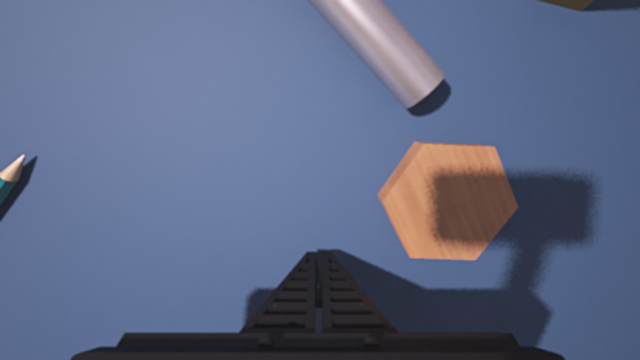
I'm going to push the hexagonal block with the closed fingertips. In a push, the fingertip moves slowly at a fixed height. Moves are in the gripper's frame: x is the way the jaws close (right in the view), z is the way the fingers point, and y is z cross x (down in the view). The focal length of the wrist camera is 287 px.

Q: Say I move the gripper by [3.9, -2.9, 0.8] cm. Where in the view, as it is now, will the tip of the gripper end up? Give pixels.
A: [399, 198]

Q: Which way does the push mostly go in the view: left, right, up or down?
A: right

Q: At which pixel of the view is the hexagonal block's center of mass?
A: [445, 200]

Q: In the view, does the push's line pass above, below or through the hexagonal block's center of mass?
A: Above it

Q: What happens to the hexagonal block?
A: It slides, and turns clockwise by about 15° (seen from above).
